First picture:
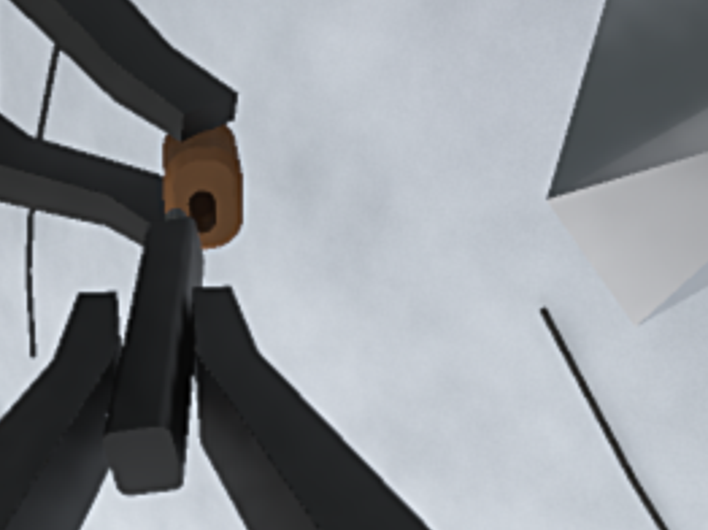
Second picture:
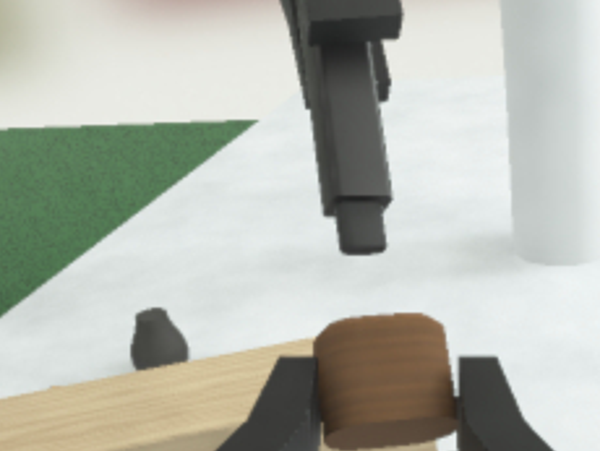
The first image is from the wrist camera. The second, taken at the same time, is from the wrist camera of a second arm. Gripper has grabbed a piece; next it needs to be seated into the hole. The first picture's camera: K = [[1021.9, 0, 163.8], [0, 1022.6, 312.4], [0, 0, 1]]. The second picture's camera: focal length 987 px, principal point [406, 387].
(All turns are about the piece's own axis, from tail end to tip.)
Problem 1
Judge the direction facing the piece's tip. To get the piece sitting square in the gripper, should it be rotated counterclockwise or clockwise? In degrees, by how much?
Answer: counterclockwise, 10 degrees
